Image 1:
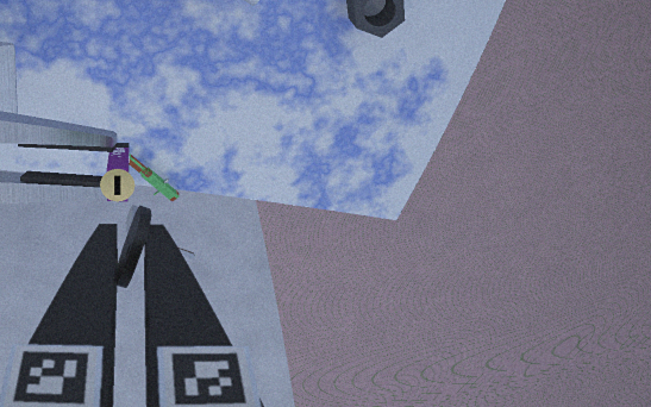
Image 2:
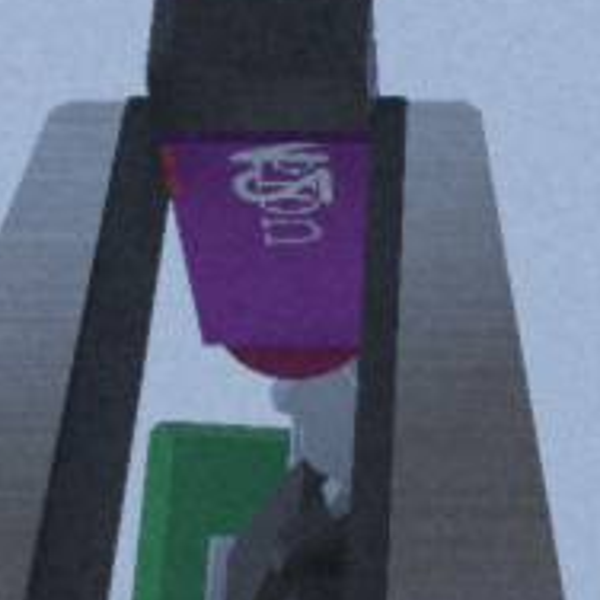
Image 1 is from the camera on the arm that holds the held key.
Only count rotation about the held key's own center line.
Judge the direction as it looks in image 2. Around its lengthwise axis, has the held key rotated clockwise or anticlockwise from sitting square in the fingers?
anticlockwise
